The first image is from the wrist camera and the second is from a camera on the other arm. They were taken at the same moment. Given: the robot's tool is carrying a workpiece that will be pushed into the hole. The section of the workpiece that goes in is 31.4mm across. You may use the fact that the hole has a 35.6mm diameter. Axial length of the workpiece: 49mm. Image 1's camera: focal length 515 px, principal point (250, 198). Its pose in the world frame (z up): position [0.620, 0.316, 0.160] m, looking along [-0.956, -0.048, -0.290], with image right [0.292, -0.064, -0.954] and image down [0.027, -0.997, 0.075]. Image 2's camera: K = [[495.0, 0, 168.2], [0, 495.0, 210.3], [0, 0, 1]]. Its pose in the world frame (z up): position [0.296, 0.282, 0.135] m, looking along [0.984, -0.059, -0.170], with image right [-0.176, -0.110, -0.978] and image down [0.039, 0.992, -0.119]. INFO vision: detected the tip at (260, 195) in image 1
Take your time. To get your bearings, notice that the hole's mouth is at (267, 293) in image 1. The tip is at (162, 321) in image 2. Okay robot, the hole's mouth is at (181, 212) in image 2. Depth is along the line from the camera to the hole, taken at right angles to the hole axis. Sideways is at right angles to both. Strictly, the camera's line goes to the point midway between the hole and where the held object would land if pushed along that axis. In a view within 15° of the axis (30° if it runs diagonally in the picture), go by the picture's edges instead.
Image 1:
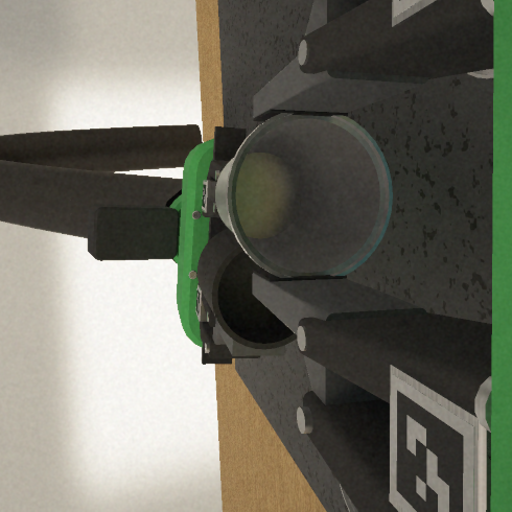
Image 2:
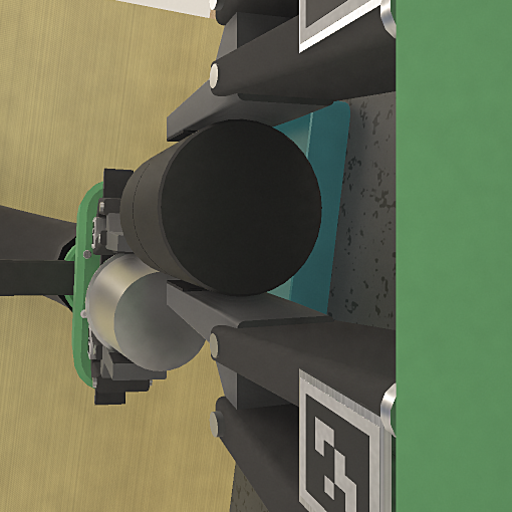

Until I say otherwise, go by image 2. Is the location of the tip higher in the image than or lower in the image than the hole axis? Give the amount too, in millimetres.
Lower, 34.5 mm
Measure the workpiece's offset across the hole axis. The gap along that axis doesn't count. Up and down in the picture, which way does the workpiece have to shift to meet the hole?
Up
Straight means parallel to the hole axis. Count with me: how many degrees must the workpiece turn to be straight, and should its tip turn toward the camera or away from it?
3 degrees, away from the camera.
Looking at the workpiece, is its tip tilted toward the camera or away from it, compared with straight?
toward
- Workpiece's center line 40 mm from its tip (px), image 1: (300, 195)
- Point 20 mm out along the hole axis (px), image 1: (282, 307)
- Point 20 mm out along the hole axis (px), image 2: (165, 214)
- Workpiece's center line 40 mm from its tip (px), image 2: (142, 305)
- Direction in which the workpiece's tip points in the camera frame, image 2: [0.22, -0.06, -0.97]
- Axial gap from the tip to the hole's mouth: 3.4 mm
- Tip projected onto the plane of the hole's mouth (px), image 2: (165, 323)
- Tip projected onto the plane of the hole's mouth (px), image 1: (258, 195)
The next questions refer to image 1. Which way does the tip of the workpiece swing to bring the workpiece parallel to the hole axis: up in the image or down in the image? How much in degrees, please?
Up, 3 degrees
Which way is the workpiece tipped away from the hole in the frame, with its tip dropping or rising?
dropping
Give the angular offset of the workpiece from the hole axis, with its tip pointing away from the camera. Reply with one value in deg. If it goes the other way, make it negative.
-2
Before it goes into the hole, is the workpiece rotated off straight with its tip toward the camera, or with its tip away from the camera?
It's rotated with its tip toward the camera.
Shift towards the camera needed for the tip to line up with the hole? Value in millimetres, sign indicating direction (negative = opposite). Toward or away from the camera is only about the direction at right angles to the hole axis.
-19.6
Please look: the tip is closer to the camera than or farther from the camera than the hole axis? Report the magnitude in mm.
Closer, 19.6 mm
